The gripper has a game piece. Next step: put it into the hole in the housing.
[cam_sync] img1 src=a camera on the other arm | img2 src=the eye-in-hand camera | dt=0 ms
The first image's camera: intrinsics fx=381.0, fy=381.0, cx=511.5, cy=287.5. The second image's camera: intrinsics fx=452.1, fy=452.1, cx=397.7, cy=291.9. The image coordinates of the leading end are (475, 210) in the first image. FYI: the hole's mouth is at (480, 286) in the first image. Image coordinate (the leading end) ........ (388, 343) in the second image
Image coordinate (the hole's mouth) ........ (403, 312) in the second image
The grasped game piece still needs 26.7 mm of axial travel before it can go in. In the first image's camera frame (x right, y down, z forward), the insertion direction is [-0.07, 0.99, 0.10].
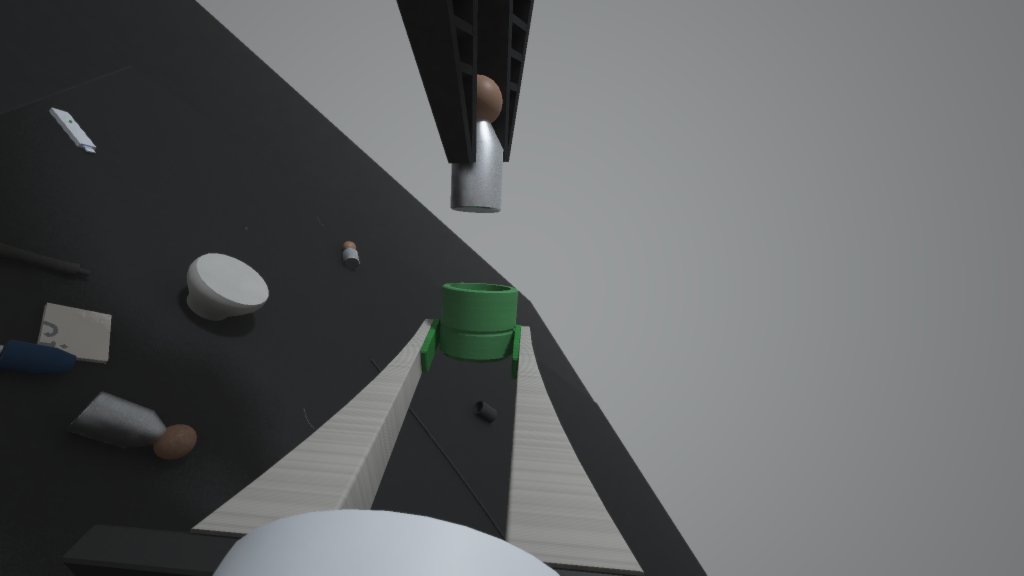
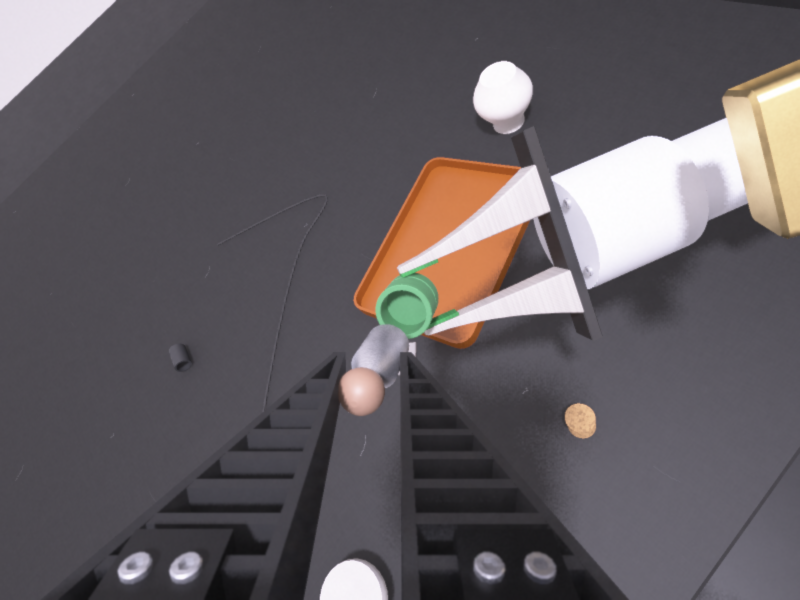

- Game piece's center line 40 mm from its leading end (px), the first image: (479, 91)
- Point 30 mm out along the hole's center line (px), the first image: (485, 200)
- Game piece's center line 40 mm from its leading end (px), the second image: (358, 396)
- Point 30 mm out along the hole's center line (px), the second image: (386, 338)
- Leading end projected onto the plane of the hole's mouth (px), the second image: (402, 320)
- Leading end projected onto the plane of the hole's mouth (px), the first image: (471, 285)
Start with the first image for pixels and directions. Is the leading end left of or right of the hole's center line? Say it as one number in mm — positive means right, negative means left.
-3.2
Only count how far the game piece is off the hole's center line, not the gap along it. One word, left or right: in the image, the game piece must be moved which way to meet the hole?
right
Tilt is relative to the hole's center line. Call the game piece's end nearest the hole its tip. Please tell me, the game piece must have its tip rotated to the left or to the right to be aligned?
To the left.
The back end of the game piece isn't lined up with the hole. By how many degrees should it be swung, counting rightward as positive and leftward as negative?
+2°
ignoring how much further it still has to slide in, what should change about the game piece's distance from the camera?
make it closer
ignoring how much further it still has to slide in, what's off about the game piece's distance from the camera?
it's too far
